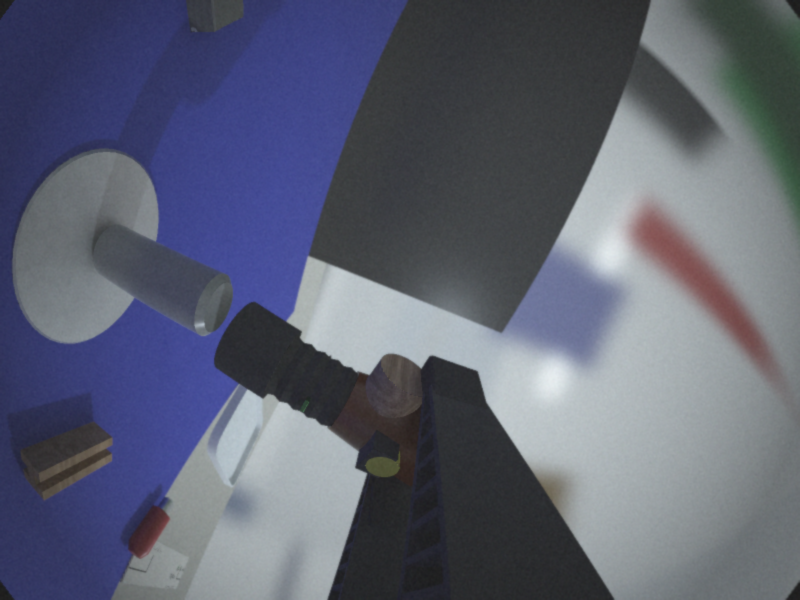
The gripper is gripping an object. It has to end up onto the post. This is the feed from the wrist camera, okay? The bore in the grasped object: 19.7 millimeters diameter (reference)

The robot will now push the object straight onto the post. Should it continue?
Not yet. Tilt the object's tail end 8° up in the image and 5° closer to the camera, pivoting on its leading end. Shift the object 5 mm up in the image and 15 mm closer to the camera. Then slide it straight on.
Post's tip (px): [219, 307]
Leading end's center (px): [235, 334]
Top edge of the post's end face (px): [230, 283]
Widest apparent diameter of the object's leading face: 77 px
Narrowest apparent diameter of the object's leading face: 21 px
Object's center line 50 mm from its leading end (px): [366, 411]
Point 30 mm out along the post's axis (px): [312, 349]
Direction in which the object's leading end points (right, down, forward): [-0.85, -0.51, -0.13]
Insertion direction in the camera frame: [-0.93, -0.37, -0.09]
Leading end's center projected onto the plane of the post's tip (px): [230, 332]
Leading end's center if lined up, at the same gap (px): [225, 310]
